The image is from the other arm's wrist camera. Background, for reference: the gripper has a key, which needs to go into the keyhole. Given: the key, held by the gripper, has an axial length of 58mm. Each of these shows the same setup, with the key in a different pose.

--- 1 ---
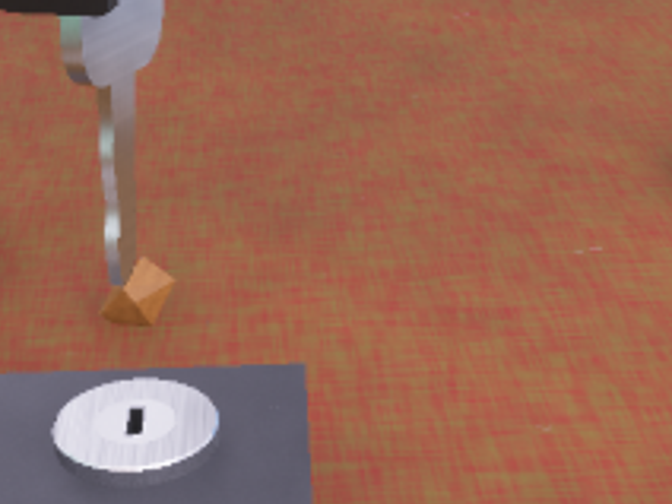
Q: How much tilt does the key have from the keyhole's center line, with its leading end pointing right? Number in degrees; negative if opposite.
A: -5
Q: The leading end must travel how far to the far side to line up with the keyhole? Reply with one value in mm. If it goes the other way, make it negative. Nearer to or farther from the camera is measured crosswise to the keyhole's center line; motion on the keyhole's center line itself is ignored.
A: 0.0
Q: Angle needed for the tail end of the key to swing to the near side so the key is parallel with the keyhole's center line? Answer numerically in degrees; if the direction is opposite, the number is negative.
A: 4
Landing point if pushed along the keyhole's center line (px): (134, 421)

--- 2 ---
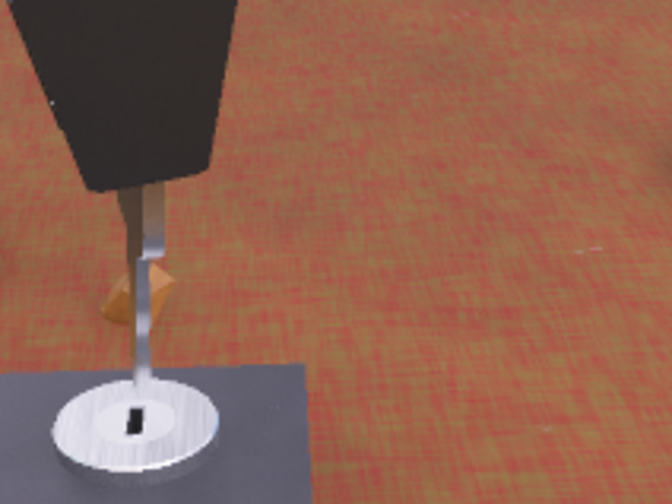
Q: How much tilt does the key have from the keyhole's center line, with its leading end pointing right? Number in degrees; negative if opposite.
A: -4
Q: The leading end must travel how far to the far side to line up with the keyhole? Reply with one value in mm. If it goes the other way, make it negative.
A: -1.3
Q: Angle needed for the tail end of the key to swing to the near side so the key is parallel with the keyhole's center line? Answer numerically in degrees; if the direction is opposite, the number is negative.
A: -6
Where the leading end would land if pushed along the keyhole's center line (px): (144, 416)

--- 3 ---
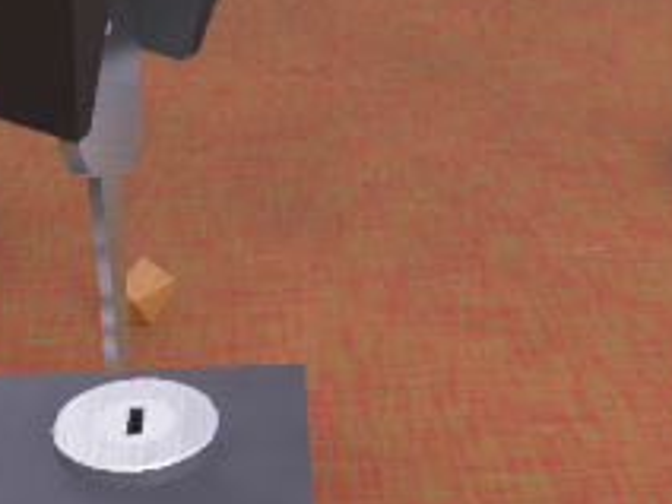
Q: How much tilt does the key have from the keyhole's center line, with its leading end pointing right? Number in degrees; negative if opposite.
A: -3
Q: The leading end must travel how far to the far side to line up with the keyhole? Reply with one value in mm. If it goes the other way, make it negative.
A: 3.1
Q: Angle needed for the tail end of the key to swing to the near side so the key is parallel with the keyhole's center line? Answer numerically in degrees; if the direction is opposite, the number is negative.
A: 22
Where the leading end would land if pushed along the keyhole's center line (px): (123, 432)

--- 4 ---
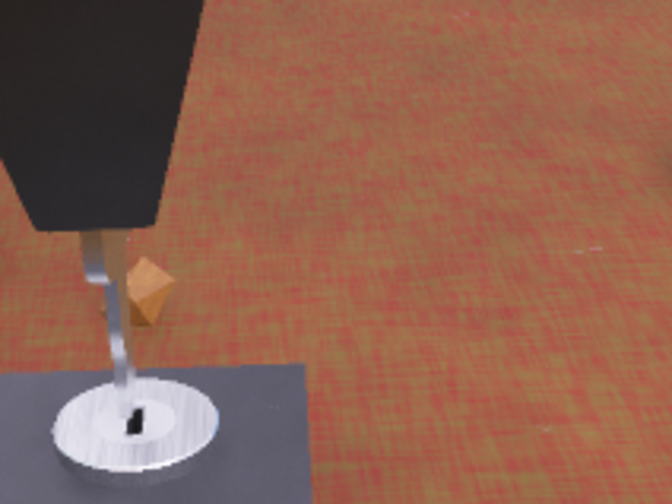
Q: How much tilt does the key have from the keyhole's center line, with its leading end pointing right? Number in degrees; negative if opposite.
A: -1
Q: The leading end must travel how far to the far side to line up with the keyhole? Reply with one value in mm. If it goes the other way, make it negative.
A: -1.5
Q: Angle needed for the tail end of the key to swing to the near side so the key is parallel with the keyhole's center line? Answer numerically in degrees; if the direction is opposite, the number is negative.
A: -5
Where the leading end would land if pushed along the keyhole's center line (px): (127, 417)
